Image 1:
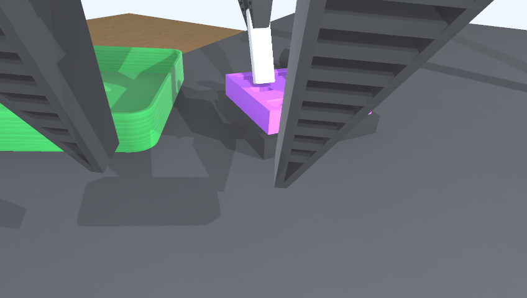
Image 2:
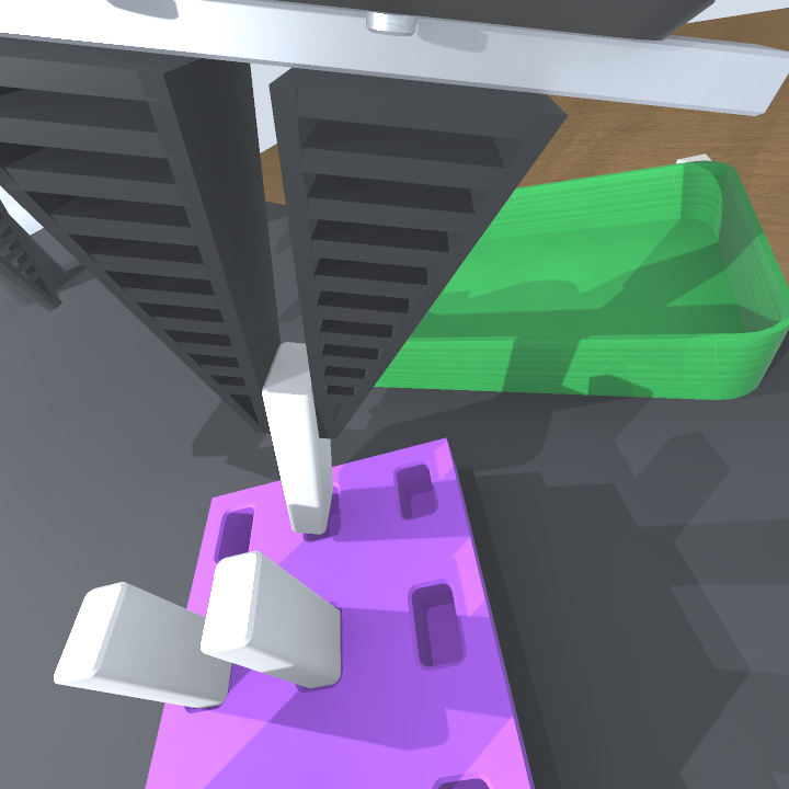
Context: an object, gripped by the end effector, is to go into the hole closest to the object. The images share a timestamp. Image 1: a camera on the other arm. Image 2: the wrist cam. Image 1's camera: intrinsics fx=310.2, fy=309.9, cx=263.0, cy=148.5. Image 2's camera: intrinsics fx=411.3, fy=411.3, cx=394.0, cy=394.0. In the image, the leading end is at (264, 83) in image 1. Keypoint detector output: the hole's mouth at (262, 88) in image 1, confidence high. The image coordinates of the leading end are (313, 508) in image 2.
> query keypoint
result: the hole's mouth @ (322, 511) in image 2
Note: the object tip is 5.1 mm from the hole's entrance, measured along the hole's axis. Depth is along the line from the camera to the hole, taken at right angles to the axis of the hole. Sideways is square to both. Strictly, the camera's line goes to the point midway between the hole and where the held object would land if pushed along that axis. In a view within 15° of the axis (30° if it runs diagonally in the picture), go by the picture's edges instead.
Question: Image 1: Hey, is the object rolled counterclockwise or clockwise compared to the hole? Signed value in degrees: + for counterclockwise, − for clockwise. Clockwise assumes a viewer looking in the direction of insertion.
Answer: -9
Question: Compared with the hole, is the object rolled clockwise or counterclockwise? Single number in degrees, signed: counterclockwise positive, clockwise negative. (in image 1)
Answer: -9
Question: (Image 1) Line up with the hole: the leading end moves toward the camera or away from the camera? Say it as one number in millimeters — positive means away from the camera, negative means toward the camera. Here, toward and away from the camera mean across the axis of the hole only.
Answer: 0.0
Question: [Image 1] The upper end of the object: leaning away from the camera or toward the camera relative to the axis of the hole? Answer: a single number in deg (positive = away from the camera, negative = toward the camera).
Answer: 18
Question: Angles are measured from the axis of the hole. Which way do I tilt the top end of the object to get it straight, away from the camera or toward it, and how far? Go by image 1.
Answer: Toward the camera, 18 degrees
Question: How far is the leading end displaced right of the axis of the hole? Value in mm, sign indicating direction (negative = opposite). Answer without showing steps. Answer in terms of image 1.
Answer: 1.5
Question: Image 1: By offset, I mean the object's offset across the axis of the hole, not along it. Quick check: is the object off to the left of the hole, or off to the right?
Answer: It's off to the right.
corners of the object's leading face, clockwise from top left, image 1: (254, 84), (271, 82), (274, 82), (257, 83)
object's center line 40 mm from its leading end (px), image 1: (259, 35)
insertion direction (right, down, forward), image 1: [-0.06, 0.85, 0.52]
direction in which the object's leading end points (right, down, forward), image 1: [0.10, 0.97, 0.23]
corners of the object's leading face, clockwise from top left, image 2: (304, 485), (331, 487), (323, 533), (293, 530)
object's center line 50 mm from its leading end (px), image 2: (299, 402)
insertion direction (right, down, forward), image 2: [0.28, 0.65, 0.71]
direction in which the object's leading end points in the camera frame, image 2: [-0.08, 0.69, 0.72]
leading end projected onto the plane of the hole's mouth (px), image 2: (319, 515)
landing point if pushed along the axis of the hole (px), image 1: (263, 88)
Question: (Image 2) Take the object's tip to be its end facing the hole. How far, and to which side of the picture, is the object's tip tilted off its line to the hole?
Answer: 16° to the left
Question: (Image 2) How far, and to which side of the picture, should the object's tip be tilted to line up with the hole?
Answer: 16° to the right
